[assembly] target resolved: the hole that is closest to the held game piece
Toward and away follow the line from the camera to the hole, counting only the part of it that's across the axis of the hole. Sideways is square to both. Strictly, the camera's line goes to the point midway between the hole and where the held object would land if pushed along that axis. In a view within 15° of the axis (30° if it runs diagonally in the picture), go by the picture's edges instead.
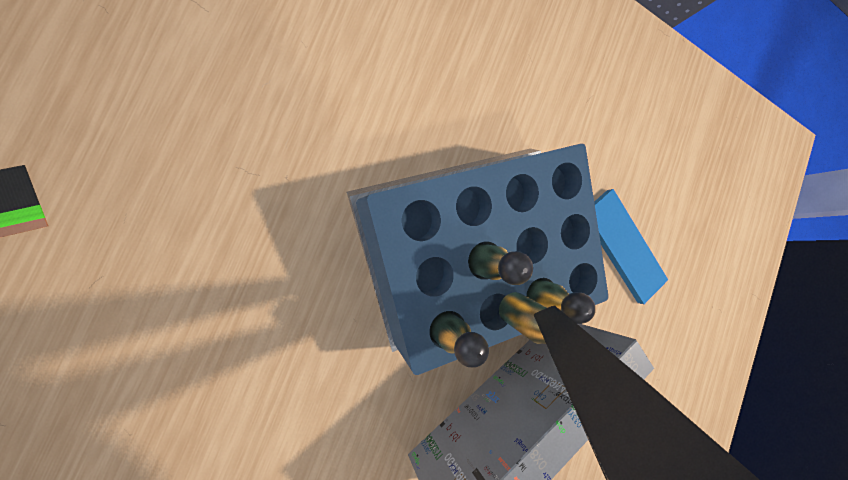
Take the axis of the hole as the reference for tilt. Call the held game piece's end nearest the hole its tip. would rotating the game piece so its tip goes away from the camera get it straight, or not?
yes
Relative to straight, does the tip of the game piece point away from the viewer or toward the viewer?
toward
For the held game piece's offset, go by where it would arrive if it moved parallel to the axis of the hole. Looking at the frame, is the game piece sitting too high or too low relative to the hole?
Too high
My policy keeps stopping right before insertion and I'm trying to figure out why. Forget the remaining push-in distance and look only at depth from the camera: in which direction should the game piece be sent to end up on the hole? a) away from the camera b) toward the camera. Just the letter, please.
b
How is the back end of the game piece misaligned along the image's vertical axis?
Tilted down
